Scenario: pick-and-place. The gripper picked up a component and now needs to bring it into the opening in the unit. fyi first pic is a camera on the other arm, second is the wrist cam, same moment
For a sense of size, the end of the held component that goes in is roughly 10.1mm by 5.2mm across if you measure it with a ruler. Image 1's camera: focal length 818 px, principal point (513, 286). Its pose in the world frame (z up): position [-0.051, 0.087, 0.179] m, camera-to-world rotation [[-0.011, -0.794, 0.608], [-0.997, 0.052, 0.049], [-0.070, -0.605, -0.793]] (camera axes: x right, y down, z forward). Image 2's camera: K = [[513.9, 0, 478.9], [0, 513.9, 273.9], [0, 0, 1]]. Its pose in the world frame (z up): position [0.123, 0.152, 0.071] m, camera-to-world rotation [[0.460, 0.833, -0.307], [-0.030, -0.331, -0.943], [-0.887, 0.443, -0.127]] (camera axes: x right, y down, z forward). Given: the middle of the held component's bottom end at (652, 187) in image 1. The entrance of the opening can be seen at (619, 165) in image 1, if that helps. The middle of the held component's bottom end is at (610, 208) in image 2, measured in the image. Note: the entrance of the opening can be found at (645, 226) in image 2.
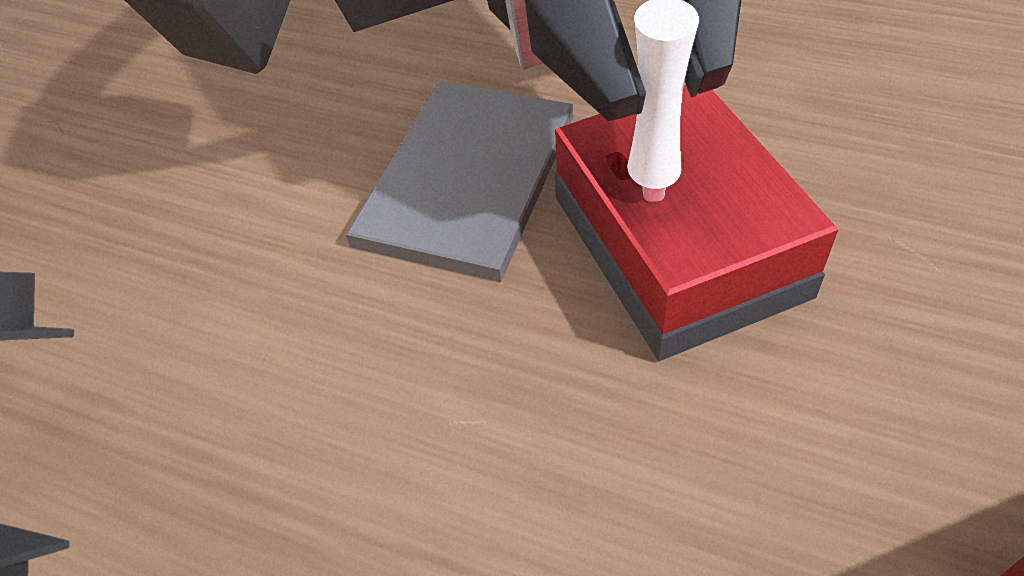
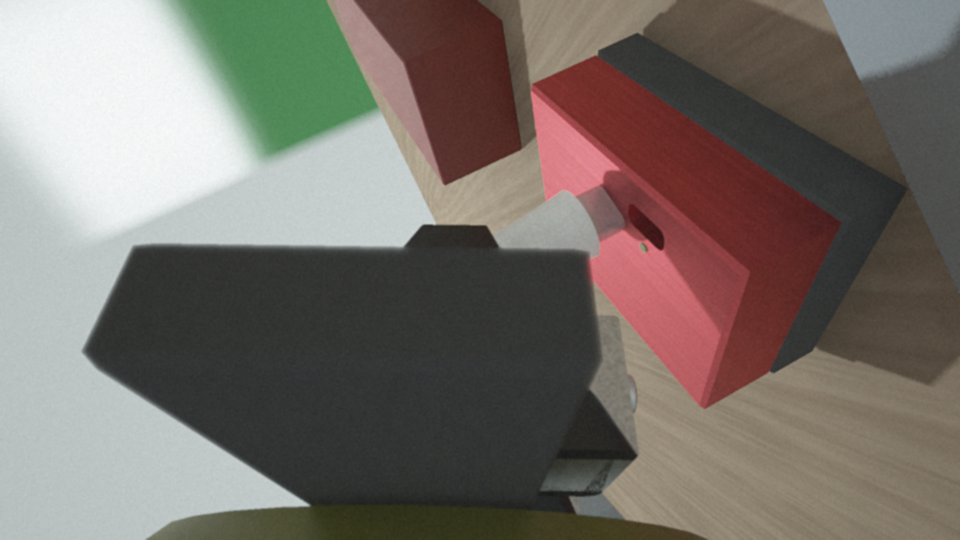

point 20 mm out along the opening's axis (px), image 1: (622, 105)
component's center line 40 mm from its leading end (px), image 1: (663, 54)
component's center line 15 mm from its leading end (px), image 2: (543, 241)
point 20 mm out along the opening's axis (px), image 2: (547, 276)
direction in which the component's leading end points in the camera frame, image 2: [0.89, -0.44, 0.14]
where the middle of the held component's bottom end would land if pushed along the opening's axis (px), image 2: (610, 207)
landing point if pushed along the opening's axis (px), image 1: (652, 188)
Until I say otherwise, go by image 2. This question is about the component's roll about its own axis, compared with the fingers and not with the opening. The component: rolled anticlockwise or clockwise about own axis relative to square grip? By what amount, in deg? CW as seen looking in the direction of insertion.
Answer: clockwise, 13°
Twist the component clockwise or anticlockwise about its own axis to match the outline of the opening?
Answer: anticlockwise
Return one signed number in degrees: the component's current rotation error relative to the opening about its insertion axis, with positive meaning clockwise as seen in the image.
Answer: 23
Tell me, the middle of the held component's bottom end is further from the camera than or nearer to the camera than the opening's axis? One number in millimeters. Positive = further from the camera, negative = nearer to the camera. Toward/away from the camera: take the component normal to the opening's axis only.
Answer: +9.5
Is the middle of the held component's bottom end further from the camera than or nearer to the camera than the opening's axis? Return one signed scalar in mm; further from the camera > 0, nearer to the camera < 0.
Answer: +9.5
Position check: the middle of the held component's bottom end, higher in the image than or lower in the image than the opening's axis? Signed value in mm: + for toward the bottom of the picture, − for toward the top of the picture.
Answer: -6.1
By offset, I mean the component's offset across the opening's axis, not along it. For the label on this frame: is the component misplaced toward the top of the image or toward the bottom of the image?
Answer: Top
